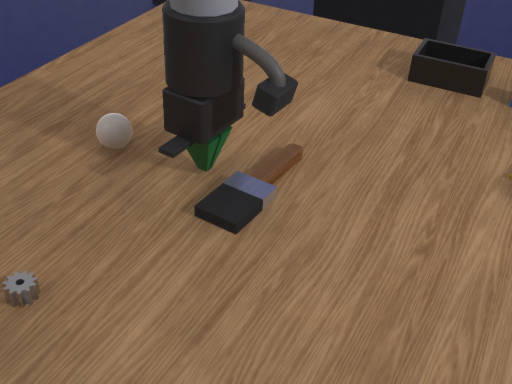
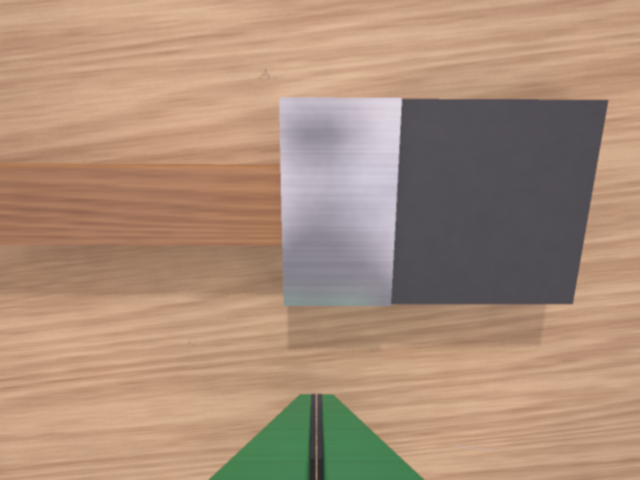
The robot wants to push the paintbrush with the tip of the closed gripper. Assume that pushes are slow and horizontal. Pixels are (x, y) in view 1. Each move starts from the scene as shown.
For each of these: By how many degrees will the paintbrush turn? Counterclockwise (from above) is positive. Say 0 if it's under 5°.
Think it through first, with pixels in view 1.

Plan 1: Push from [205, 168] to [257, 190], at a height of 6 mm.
Center of mass: [252, 187]
The line of the push goes through the center of mass.
That leaves almost no lever to turn it.
Answer: 0

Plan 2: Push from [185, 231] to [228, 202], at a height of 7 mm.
Center of mass: [252, 187]
Looking along the push, its line passes 1 mm left of the center of mass.
That leaves almost no lever to turn it.
Answer: 0
